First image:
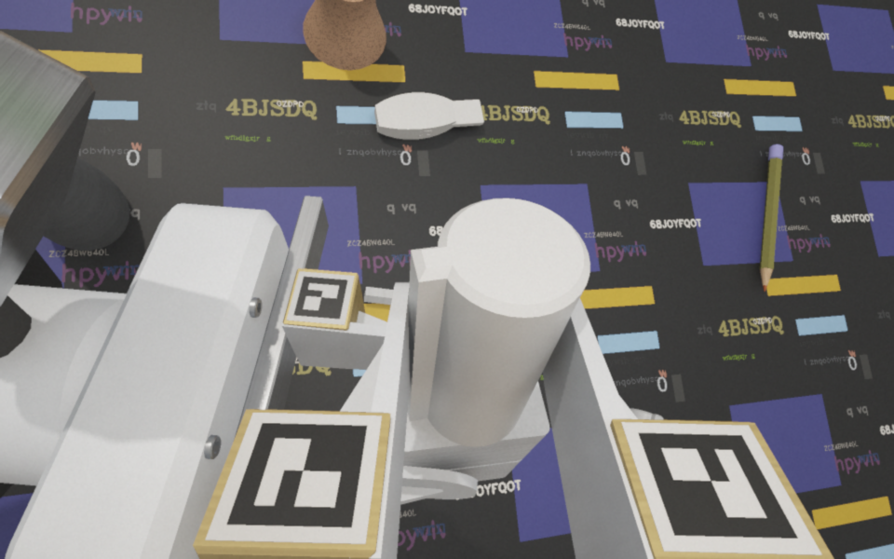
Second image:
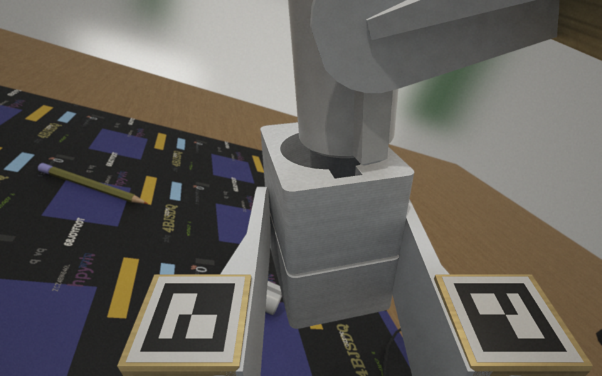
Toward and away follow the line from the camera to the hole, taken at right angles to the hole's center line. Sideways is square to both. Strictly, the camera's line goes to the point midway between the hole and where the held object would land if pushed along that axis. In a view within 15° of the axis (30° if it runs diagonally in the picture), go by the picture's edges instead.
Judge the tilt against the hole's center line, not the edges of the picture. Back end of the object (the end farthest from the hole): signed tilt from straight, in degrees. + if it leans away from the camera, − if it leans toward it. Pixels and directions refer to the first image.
2°

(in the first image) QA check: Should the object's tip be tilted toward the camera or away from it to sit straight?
The tip should be tilted 2° away from the camera.

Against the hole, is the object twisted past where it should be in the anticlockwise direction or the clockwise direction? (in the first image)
anticlockwise

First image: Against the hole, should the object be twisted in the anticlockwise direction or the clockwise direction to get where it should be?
clockwise

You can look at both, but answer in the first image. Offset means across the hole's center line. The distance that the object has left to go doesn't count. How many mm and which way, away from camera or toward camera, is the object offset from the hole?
3.6 mm toward the camera.

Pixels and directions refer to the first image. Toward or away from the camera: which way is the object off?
Toward the camera

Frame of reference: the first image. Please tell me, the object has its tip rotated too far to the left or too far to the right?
Too far to the right.

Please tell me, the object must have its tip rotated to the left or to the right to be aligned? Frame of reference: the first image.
To the left.

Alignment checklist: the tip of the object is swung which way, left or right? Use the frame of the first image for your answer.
right

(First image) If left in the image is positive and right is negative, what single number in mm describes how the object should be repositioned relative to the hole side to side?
+2.7 mm
